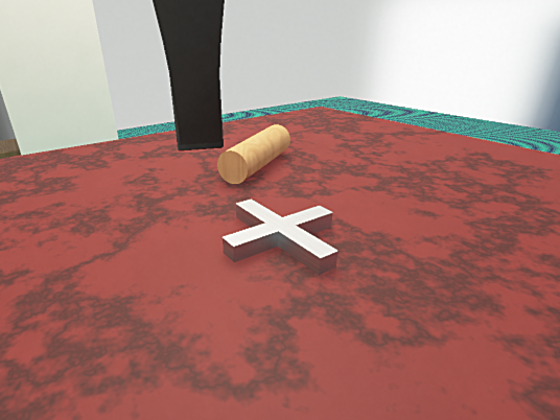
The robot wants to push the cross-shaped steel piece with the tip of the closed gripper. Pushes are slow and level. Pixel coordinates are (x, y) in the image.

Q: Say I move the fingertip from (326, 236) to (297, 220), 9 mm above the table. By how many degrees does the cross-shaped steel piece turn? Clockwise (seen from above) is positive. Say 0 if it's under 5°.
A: -21
